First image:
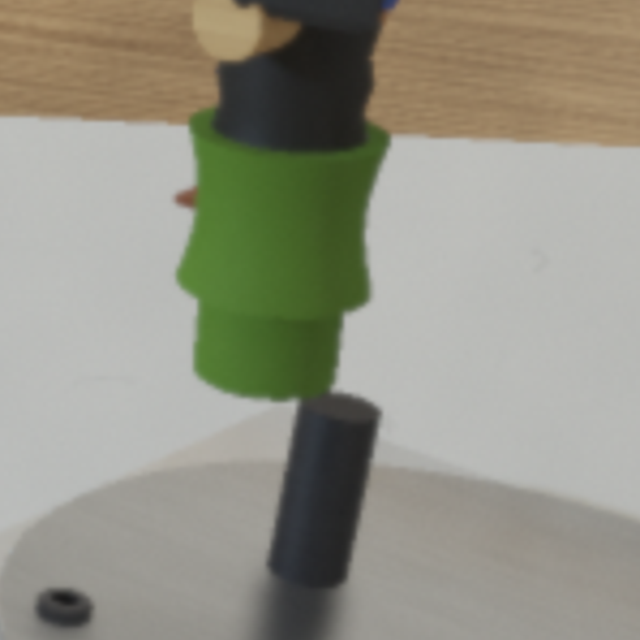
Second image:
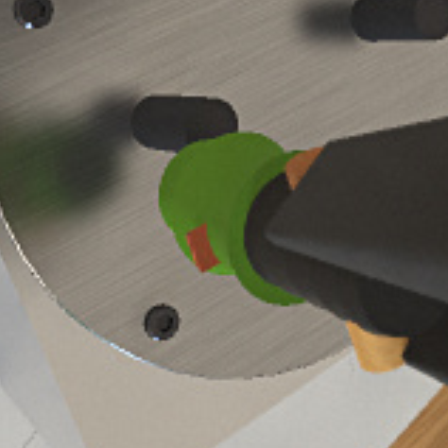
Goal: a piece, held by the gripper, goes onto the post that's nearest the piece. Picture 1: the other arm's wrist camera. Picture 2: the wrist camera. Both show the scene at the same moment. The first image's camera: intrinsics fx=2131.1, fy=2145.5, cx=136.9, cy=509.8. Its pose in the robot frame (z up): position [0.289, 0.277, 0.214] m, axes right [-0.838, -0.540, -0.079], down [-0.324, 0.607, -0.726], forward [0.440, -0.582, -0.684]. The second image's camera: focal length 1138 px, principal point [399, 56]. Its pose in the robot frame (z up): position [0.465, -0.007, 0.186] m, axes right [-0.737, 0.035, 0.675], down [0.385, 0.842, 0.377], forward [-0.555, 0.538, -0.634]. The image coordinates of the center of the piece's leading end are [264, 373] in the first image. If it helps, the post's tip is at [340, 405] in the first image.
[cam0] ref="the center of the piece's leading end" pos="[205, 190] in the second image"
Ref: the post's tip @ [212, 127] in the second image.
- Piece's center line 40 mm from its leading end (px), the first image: [299, 35]
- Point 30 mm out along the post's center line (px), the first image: [388, 162]
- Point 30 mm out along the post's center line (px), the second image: [306, 136]
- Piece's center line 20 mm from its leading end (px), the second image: [265, 214]
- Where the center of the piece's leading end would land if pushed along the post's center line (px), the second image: [195, 188]
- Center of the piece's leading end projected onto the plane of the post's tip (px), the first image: [259, 402]

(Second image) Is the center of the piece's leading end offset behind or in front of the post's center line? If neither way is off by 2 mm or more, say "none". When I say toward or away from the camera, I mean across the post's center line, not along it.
none

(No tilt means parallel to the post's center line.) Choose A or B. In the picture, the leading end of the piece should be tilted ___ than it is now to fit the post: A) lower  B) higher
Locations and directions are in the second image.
A

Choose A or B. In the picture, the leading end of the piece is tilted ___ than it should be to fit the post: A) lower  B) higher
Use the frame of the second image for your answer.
B

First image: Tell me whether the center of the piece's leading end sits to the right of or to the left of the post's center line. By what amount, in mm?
Left, 9.6 mm

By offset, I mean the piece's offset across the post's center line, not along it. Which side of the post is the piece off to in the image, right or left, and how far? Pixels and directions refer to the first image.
Left, 9.6 mm
